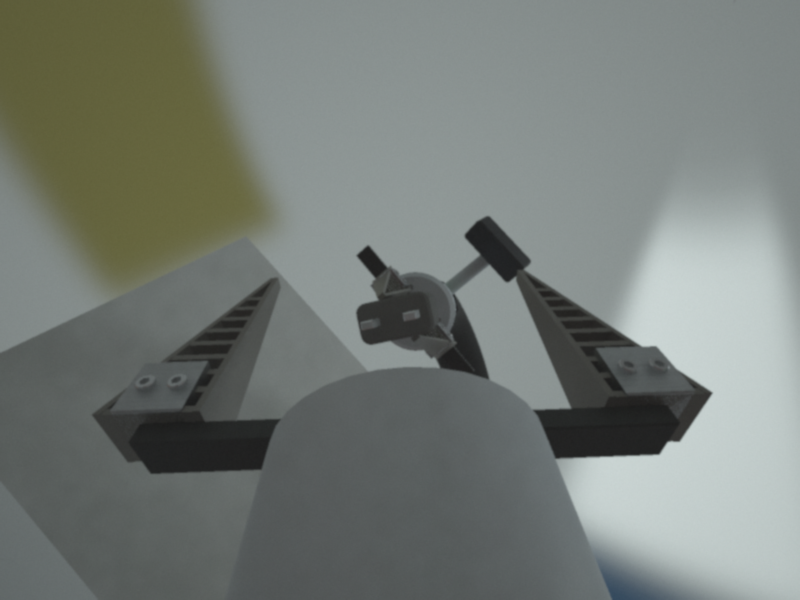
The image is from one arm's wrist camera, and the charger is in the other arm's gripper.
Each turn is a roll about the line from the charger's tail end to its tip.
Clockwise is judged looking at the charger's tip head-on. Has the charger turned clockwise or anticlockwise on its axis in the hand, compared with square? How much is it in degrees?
Clockwise, 27.9 degrees
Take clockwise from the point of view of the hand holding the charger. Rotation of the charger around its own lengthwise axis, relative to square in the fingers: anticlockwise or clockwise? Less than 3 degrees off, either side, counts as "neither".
Anticlockwise
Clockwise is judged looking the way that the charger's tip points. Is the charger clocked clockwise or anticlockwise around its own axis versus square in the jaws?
Anticlockwise
